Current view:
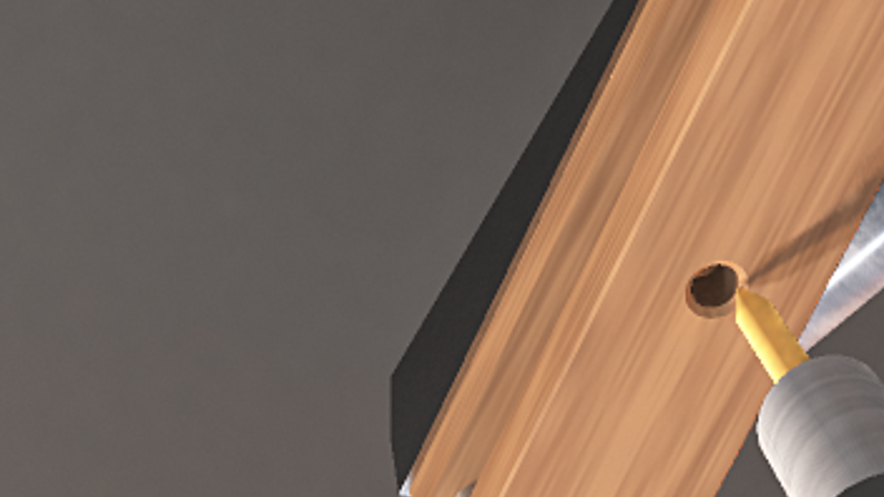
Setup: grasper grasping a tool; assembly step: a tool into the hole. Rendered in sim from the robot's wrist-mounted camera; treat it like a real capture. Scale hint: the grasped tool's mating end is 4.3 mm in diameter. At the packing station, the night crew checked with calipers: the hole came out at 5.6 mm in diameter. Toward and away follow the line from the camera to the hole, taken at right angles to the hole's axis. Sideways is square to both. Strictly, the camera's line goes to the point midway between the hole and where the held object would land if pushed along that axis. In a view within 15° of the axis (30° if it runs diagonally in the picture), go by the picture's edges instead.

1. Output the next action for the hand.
Swing the tool's rear end 2 deg left and 5 deg away from the camera, pivoting on its tip. Move the tool 2.2 mm left and 1.3 mm towards the camera. Then slide it straight in.
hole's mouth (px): (717, 289)
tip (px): (739, 289)
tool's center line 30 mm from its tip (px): (826, 422)
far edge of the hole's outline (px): (726, 307)
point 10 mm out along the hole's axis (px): (741, 337)
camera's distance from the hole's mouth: 18.4 cm
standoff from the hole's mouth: 0.2 mm
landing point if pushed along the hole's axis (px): (738, 288)
